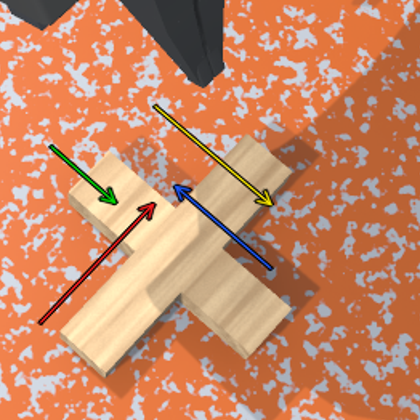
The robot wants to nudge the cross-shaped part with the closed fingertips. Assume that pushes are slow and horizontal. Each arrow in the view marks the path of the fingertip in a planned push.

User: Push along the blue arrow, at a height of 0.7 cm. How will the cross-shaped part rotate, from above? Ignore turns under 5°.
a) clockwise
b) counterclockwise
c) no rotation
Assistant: b
